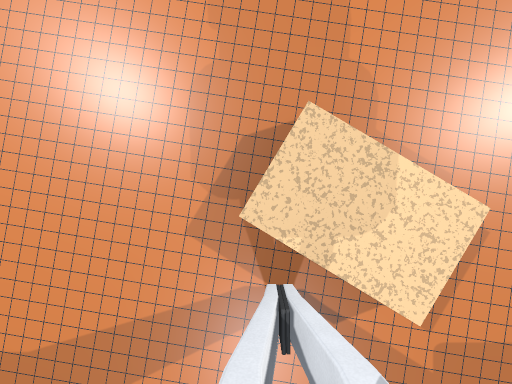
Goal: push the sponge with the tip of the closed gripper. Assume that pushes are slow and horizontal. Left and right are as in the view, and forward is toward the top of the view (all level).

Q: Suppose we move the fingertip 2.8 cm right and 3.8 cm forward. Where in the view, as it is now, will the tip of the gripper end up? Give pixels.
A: [332, 229]

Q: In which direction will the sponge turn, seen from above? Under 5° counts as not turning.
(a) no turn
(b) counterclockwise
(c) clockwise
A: a
